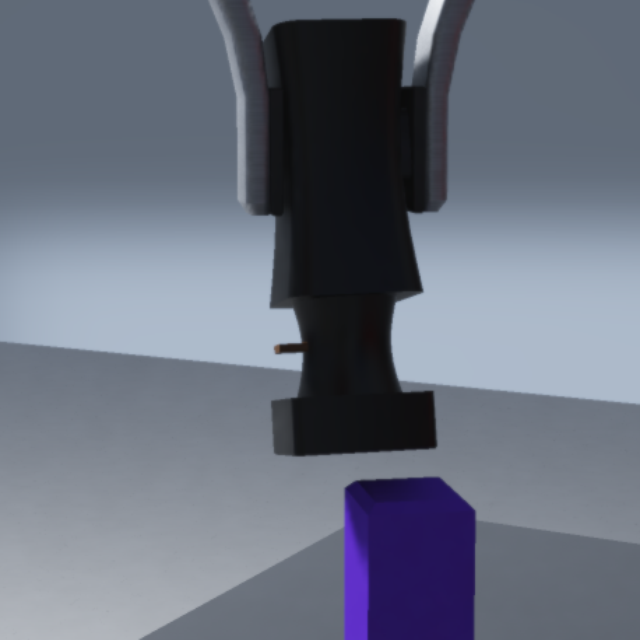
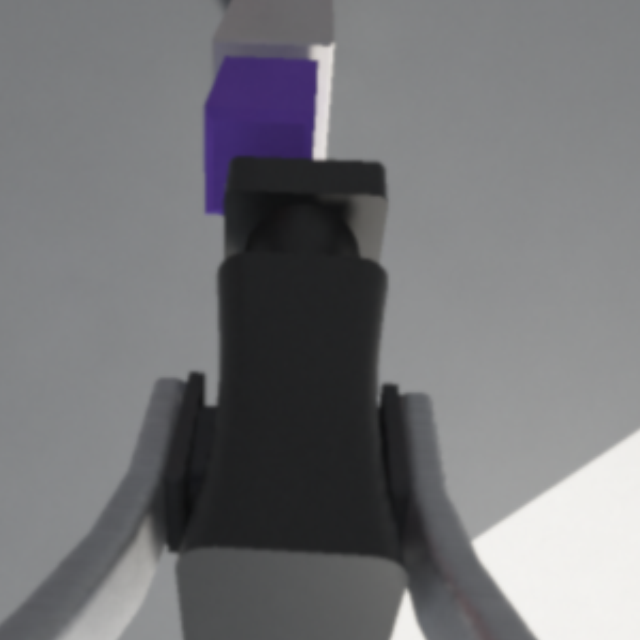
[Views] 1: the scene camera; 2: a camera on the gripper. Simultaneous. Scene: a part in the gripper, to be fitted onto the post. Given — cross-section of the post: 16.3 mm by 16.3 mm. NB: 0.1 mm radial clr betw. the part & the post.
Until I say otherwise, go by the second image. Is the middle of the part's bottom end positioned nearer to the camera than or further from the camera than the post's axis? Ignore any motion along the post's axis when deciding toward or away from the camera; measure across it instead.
Further
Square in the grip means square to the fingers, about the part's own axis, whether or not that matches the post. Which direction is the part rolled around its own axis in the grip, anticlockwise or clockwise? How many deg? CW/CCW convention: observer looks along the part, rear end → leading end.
0°
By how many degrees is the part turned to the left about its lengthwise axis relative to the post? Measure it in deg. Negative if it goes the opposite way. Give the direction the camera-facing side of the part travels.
0
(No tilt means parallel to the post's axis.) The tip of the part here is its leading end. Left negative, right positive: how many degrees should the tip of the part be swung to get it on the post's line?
2°
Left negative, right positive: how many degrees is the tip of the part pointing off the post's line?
-2°
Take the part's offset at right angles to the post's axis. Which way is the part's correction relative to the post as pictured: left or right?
Left
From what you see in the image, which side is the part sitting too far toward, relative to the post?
The right
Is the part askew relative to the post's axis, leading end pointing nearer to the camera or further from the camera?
Nearer
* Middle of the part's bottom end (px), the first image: (352, 451)
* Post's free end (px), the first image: (408, 489)
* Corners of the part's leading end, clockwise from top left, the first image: (272, 454), (404, 447), (440, 448), (295, 456)
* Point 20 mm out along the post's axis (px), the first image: (409, 359)
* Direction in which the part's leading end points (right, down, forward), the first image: [0.05, 1.00, -0.08]
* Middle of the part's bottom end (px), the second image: (302, 224)
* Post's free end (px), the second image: (257, 168)
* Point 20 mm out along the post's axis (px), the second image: (246, 221)
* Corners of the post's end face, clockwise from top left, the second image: (212, 120), (305, 124), (299, 213), (213, 209)
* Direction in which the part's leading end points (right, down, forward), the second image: [0.07, -0.76, 0.65]
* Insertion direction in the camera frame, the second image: [0.08, -0.60, 0.80]
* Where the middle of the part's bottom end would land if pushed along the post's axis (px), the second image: (303, 211)
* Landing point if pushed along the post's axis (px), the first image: (352, 480)
